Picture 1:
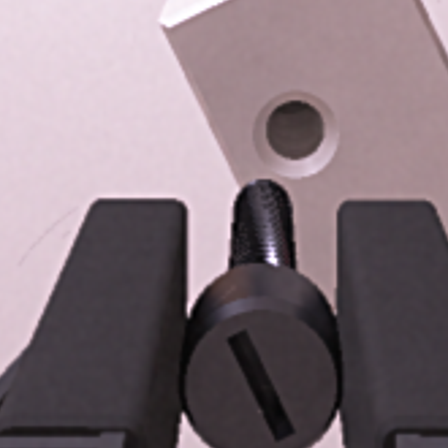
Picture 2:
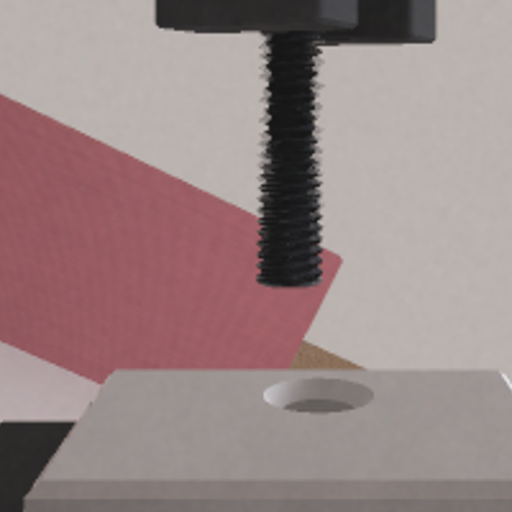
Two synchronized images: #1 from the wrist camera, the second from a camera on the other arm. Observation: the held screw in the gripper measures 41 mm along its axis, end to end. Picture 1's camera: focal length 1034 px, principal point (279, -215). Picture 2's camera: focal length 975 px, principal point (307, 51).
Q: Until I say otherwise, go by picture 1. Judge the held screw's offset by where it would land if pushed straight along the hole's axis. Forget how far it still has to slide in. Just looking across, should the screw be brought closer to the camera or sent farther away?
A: closer
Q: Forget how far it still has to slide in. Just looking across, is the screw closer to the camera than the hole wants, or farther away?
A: farther away
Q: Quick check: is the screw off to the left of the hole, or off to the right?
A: It's off to the left.
